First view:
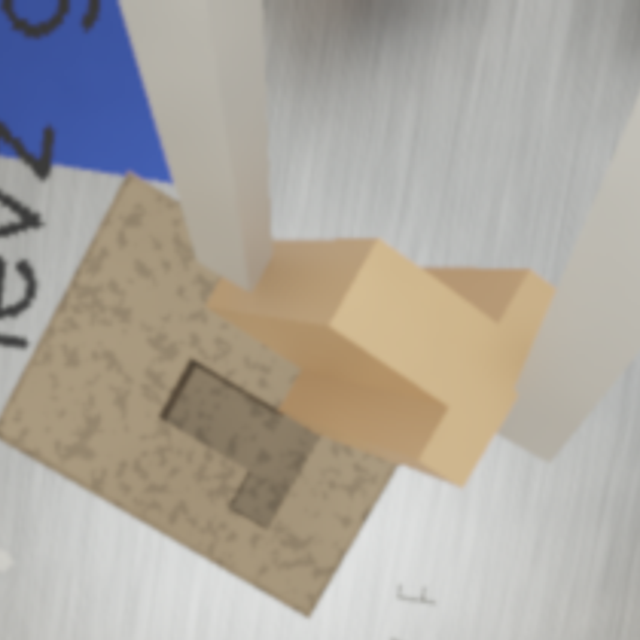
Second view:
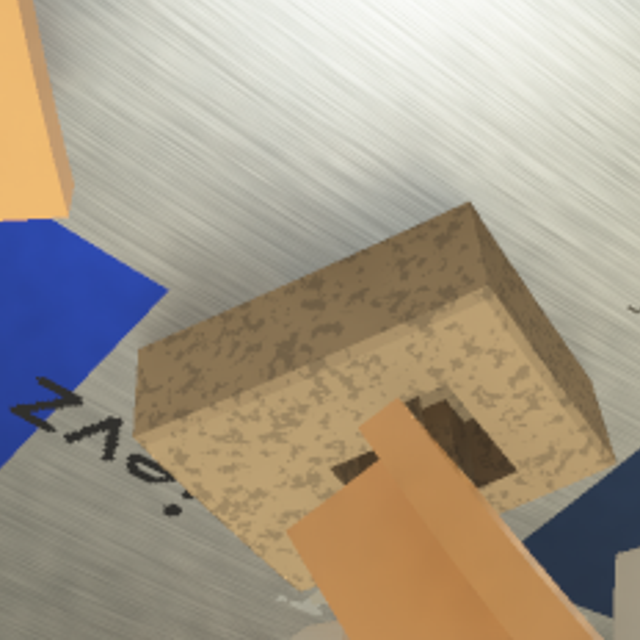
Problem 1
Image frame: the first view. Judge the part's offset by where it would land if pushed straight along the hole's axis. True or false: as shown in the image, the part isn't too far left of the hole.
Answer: True

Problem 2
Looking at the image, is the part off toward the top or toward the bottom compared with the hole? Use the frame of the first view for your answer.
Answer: It's off toward the top of the image.

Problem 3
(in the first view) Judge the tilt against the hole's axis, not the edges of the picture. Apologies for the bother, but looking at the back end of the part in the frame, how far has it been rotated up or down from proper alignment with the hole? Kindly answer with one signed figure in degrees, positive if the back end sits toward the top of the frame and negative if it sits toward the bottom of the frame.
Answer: -9.9°

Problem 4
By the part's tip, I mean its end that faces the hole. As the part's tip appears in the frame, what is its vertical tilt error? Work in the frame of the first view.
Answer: Tip tilted up

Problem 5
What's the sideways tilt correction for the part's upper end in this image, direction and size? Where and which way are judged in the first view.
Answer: Left, 18.1°

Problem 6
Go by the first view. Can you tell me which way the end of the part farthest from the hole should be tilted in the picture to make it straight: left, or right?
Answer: Left

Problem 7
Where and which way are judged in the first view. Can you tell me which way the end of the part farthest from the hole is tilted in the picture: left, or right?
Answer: Right
